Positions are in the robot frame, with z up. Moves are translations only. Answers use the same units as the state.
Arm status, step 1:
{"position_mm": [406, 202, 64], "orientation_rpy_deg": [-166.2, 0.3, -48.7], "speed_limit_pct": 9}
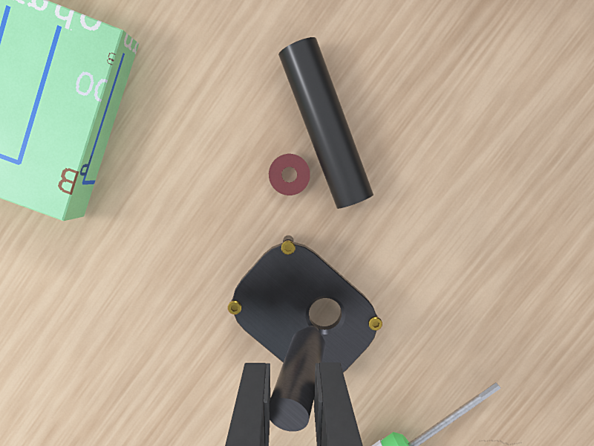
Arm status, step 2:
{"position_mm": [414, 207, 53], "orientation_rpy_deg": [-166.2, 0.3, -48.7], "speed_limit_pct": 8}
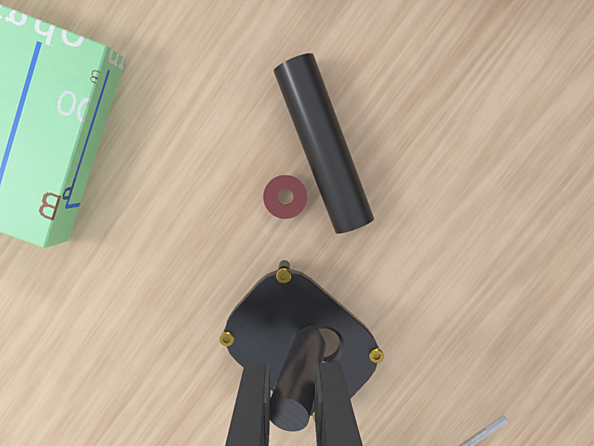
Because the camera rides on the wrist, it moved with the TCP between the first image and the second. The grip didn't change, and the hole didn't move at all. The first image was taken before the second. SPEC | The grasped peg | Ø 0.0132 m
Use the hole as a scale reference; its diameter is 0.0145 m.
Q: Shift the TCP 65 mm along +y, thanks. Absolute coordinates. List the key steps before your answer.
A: Now at [414, 207, 53]
Move by [0, 65, 0]
x: 414 + 0 = 414
y: 207 + 65 = 272
z: 53 + 0 = 53
Final answer: [414, 272, 53]
